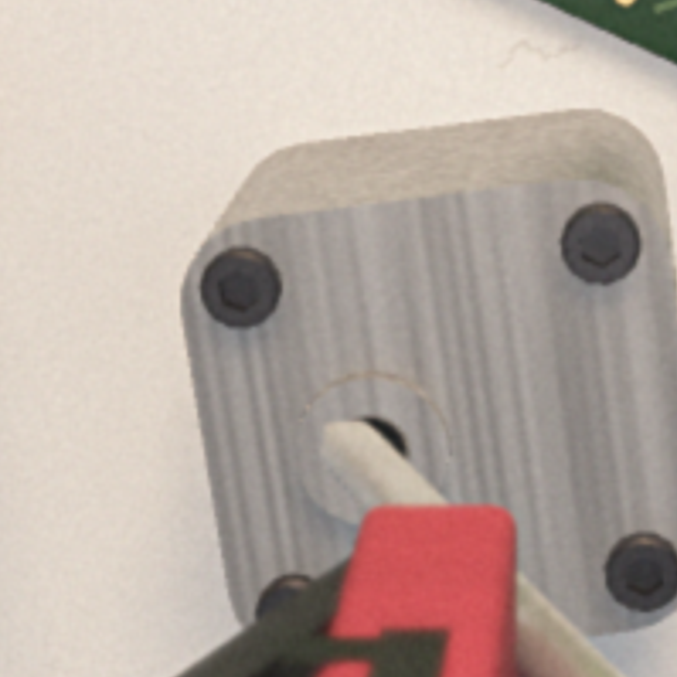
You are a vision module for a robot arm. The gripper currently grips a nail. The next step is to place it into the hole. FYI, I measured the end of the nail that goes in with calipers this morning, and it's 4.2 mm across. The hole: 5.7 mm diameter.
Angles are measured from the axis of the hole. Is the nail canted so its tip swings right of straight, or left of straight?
Left
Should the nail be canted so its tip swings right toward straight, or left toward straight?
Right
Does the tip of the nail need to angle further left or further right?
Further right
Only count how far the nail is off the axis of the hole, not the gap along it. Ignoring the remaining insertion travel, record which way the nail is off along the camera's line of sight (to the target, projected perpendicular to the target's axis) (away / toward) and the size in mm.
Toward, 12.0 mm
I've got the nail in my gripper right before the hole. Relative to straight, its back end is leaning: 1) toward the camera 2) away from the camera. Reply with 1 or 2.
1
